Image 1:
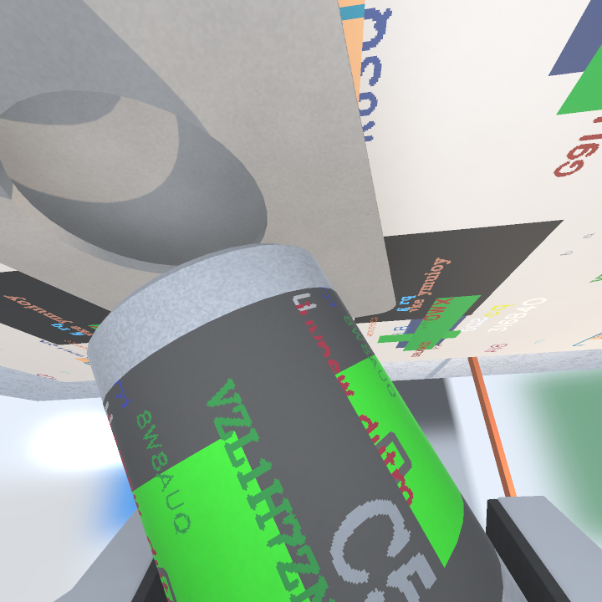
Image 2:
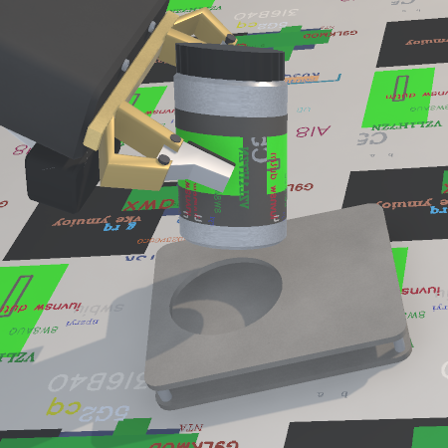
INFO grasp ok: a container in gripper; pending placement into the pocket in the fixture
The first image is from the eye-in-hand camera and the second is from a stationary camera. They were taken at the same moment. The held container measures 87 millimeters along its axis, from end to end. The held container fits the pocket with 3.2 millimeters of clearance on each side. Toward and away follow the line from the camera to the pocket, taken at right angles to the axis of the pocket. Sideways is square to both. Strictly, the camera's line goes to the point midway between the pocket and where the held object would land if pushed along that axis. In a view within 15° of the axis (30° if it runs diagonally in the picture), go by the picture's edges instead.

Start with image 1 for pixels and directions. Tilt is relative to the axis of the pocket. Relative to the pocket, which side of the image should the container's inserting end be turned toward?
Right
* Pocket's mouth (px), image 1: x=148, y=214
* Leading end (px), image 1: x=215, y=310
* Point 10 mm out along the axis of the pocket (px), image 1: x=140, y=248
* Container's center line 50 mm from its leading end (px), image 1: x=327, y=543
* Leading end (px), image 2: x=234, y=237
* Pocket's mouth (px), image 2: x=226, y=294
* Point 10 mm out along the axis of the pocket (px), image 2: x=219, y=279
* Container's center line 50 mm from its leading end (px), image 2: x=232, y=132
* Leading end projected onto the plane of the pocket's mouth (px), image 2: x=247, y=272
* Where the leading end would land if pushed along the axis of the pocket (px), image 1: x=222, y=228
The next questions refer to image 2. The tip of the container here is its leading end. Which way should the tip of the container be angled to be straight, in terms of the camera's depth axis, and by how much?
Away from the camera, 19.5°
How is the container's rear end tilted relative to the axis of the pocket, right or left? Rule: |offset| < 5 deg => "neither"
Right
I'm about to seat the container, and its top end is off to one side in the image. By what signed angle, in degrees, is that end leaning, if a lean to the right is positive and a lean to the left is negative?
19.7°
